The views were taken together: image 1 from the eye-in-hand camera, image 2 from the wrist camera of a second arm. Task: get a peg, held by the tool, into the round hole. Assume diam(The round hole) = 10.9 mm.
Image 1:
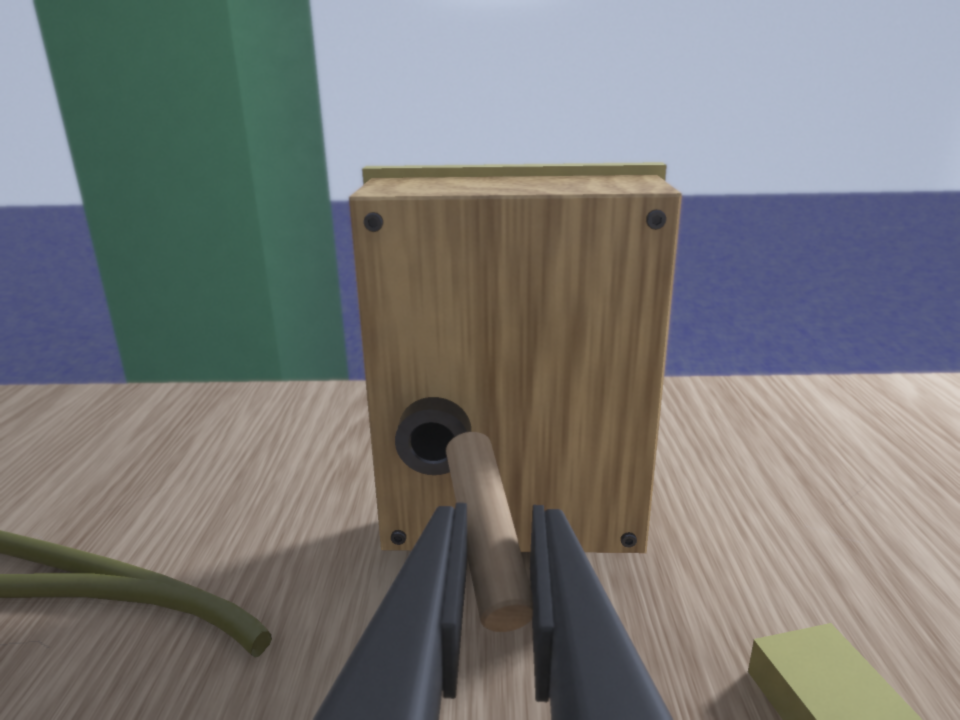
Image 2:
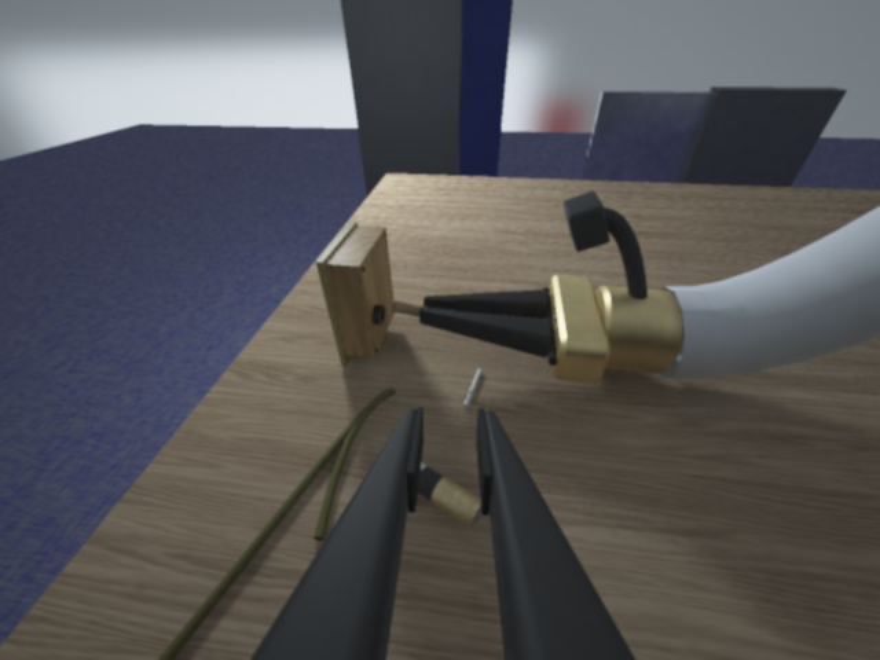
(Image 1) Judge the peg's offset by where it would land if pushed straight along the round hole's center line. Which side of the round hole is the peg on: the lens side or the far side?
the lens side
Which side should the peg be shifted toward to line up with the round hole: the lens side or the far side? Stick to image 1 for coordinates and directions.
the far side
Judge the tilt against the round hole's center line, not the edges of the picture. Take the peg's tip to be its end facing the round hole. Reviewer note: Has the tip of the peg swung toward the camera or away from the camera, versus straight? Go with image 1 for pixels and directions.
The tip has swung 14° toward the camera.
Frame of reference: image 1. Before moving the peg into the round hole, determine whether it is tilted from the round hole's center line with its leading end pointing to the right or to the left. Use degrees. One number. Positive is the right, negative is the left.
-15
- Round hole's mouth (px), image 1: (432, 443)
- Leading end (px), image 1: (468, 446)
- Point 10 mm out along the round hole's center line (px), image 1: (427, 464)
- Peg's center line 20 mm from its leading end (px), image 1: (484, 514)
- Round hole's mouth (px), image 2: (382, 315)
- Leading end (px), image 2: (393, 306)
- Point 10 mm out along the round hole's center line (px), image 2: (393, 316)
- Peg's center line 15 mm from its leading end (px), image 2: (409, 309)
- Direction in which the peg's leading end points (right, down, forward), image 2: [-0.96, -0.18, -0.22]
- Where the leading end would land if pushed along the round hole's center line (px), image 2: (385, 305)
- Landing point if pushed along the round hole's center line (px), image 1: (470, 428)
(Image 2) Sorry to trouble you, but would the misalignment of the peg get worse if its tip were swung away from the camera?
No
